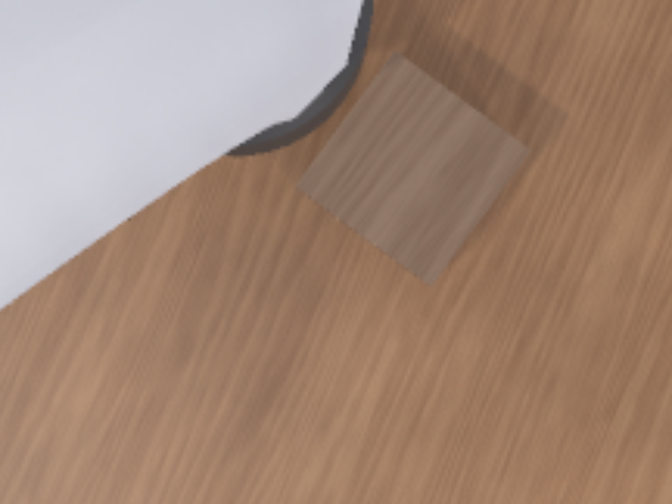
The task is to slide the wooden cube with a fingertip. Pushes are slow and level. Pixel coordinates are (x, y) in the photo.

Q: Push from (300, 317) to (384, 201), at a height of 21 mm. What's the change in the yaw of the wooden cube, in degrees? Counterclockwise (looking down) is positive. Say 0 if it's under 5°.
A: 0
